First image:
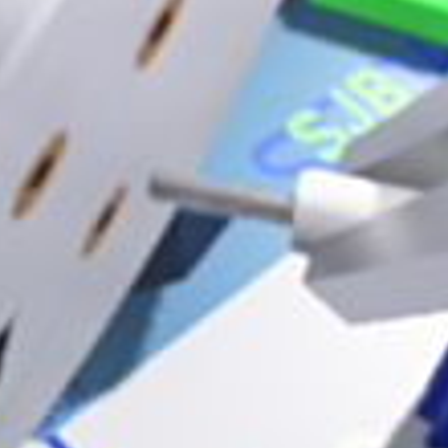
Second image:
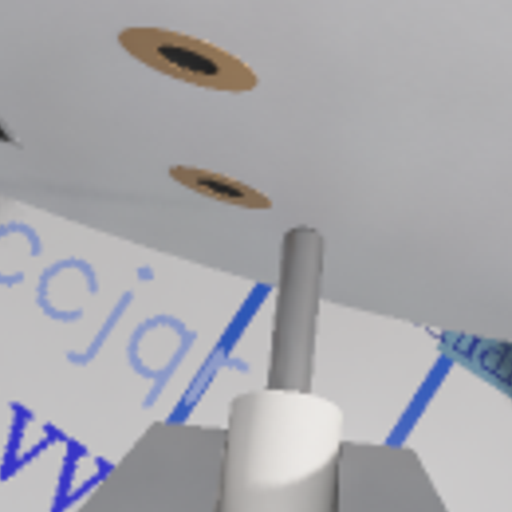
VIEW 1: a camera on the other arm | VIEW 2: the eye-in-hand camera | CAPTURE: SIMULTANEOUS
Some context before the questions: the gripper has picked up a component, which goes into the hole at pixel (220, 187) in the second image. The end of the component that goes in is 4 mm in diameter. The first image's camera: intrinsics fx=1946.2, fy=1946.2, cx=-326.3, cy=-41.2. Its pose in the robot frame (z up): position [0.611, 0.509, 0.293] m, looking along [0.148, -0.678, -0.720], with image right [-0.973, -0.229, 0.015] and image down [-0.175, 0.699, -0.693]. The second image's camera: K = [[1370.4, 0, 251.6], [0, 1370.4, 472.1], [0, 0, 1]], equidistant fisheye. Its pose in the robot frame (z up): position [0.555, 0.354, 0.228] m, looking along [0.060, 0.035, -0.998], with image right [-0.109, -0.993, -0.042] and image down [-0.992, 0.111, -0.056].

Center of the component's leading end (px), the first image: (151, 184)
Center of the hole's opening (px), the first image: (104, 220)
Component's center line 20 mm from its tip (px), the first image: (317, 215)
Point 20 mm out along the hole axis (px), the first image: (254, 307)
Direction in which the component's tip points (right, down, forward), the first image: [-0.88, -0.14, 0.45]
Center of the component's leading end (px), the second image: (304, 233)
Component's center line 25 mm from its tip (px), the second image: (278, 485)
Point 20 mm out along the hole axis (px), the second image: (151, 385)
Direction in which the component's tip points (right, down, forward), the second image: [0.11, -0.95, 0.29]
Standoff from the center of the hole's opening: 1.7 mm
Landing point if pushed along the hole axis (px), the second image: (310, 217)
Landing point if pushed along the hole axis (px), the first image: (139, 177)

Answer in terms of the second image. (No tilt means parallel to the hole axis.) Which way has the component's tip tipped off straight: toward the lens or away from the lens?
Away from the lens, by 16°.

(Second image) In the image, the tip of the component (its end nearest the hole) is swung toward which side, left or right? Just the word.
left

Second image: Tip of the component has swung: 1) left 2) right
1

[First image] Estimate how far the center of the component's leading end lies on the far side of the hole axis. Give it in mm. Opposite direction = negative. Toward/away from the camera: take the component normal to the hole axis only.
6.0

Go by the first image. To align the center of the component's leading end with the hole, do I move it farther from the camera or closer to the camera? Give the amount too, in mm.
Closer, 6.0 mm
